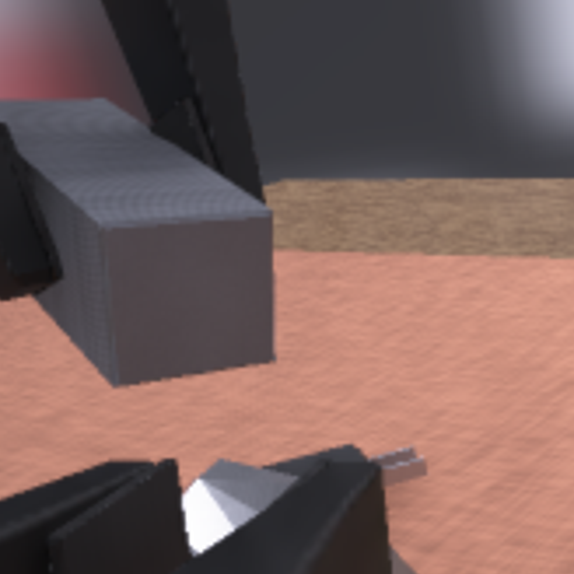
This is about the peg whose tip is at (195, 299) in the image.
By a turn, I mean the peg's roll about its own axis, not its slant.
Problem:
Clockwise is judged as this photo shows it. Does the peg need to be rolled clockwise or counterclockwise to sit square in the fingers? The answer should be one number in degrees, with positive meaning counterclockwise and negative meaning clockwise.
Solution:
5.3

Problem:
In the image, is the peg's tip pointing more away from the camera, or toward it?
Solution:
Toward
